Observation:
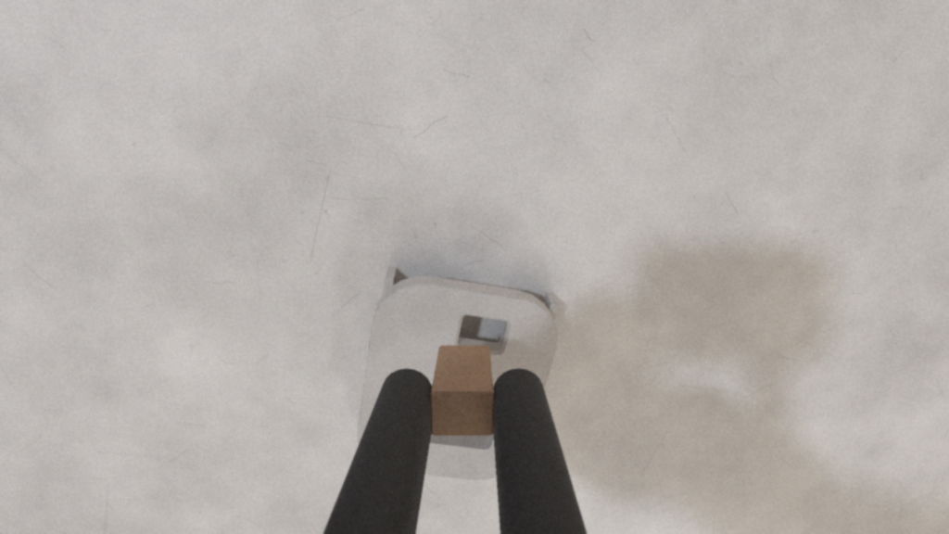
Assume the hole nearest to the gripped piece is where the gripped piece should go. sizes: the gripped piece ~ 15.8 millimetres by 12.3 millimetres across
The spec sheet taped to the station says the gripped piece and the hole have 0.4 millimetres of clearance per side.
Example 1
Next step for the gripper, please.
Swing the gripped piece's back end 12 deg further from the camera, pivoting on its tip. Turn it 11 deg clockwise, as seen from its back end. Shift the gripped piece 7 mm to the right and 6 mm further from the camera. Then guide it straight in.

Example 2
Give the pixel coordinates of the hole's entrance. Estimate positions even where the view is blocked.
x=482, y=334

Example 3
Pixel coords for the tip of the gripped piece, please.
x=464, y=363

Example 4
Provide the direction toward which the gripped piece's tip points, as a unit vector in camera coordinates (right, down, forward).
[0.00, -0.21, 0.98]

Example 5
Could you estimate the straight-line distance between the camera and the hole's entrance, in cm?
18.8 cm

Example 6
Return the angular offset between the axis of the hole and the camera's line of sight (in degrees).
32

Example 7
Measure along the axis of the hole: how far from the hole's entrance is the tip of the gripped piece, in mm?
26 mm

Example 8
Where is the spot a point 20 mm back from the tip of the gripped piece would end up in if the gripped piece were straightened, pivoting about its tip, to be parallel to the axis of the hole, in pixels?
x=466, y=405

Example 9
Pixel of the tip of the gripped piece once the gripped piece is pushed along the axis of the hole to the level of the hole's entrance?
x=462, y=321
